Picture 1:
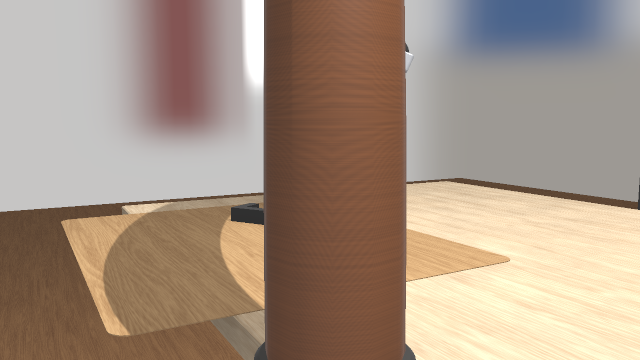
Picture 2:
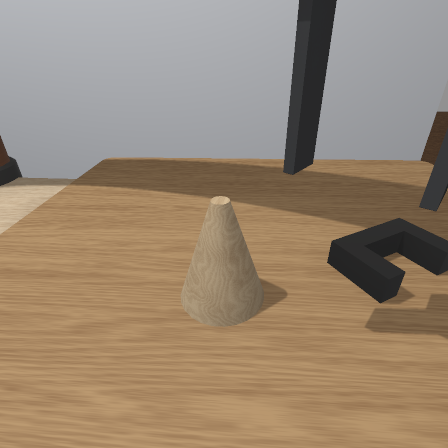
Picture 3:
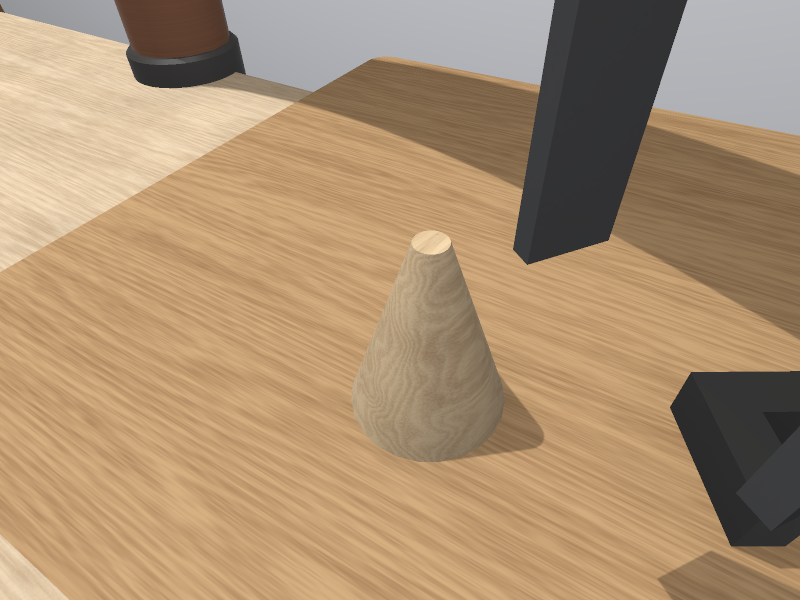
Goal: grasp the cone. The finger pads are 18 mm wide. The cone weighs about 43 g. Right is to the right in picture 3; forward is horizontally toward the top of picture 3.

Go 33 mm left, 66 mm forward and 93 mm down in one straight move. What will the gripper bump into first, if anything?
The cone
